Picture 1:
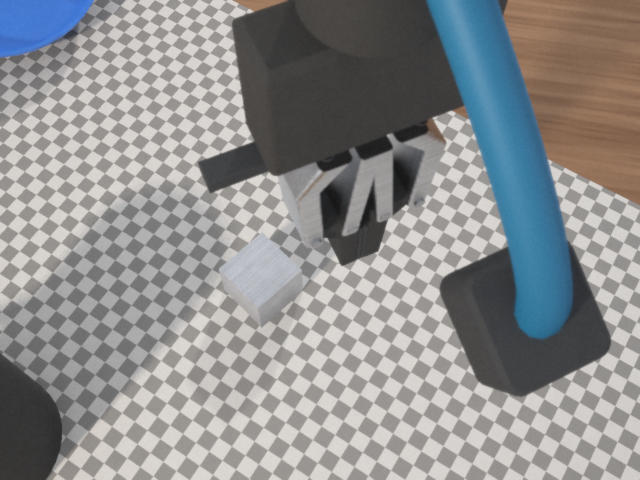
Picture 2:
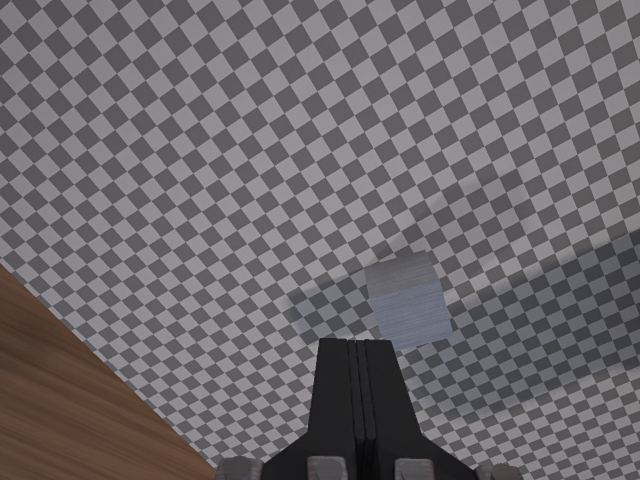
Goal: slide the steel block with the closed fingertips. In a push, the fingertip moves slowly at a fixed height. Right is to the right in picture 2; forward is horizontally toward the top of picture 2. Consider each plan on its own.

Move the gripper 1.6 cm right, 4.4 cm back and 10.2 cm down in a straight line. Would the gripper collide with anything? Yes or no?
Yes

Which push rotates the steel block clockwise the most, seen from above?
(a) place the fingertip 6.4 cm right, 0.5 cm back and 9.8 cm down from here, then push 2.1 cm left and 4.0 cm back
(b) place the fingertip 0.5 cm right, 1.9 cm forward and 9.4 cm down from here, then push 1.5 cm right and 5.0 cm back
(a)

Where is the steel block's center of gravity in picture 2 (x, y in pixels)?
[406, 300]

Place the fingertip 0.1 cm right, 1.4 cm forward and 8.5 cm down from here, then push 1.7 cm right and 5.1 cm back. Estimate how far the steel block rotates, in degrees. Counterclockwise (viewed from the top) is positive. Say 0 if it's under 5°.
44

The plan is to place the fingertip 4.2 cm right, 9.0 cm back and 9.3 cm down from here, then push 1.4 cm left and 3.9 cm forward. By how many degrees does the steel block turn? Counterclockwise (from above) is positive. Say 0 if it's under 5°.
-21

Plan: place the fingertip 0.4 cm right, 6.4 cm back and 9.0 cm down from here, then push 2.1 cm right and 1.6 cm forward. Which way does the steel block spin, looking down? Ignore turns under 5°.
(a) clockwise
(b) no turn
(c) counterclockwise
c

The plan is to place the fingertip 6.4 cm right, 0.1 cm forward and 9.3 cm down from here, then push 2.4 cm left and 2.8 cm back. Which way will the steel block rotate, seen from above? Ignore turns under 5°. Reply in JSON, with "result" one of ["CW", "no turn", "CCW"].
{"result": "CCW"}

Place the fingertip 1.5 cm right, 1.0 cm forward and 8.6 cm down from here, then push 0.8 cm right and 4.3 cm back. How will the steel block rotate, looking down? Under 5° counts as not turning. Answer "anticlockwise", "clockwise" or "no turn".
anticlockwise

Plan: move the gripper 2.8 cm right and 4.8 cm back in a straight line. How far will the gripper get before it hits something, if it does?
All the way

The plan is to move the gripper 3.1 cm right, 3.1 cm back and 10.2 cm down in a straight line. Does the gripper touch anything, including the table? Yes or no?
Yes
